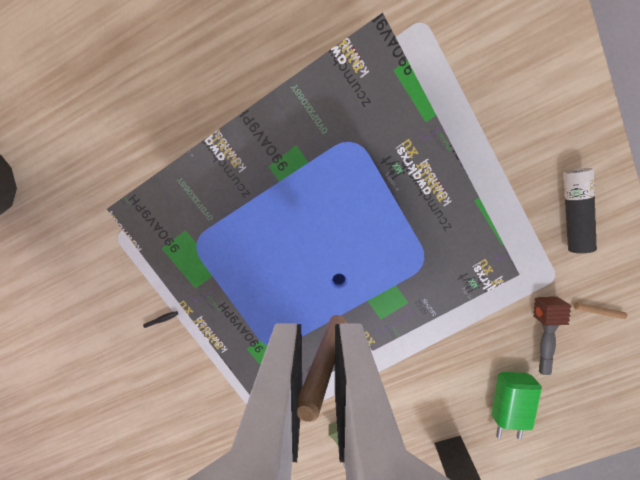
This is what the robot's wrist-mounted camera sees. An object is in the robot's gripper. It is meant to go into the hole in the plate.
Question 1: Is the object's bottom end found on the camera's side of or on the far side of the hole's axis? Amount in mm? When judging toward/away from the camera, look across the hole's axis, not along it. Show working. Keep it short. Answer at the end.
Tip at (338, 321), hole at (339, 280)
Gap along the axis ≈ 38.9 mm
Pushed straight in, it lands at (337, 282)
Its miss has a component of 2.2 px away from the camera
Scale that way ≈ 1.95 px/mm
Offset = 2.2 / 1.95 = 1.1 mm
So: 1.1 mm to the far side

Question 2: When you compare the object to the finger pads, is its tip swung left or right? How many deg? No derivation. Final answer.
14° right

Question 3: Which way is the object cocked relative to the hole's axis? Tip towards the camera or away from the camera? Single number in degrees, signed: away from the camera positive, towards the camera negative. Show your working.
Tip at (338, 321)
30 mm back along its center line: (319, 375)
If it were straight, that would be at (339, 373)
The difference has a component of 3.5 px away from the camera
At about 3.12 px/mm, that's 3.5 / 3.12 = 1.1 mm
Its rear end leans asin(1.1 / 30) = 2° that way, so its tip points towards the camera
So: -2
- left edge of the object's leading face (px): (332, 320)
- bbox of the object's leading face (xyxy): [332, 315, 344, 326]
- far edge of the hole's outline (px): (339, 287)
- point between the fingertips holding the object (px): (318, 357)
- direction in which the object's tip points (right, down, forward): [0.24, -0.28, 0.93]
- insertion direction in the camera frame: [0.05, -0.24, 0.97]
